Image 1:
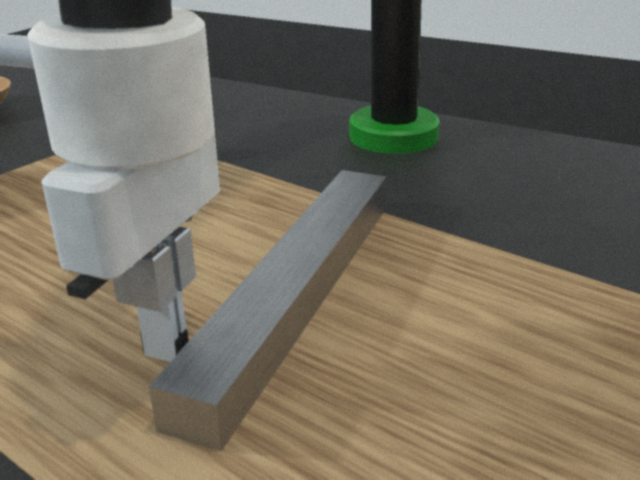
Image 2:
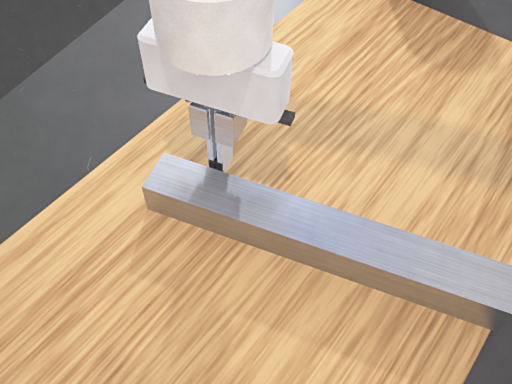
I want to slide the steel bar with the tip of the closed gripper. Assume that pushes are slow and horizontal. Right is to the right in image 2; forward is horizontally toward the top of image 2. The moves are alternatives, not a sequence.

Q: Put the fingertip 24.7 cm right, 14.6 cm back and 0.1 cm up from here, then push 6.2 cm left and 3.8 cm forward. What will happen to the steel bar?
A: It slides along with almost no turn.

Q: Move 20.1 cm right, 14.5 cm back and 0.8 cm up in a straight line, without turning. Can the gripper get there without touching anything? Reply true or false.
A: false

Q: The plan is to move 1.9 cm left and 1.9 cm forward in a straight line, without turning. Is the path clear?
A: Yes.

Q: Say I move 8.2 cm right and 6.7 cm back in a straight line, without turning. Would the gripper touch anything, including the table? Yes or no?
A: Yes

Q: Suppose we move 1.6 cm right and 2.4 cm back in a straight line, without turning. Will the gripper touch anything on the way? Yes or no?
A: Yes
